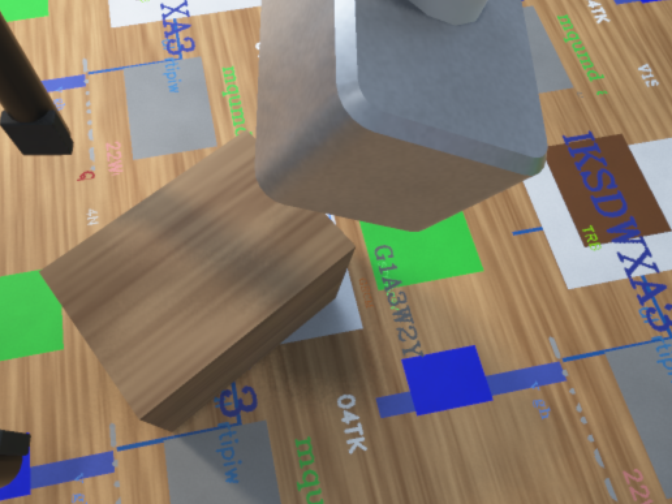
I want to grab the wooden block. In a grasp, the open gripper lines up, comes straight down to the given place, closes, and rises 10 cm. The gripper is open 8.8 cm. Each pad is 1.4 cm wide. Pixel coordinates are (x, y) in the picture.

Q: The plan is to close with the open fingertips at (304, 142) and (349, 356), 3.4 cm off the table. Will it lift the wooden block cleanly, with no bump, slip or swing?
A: No.
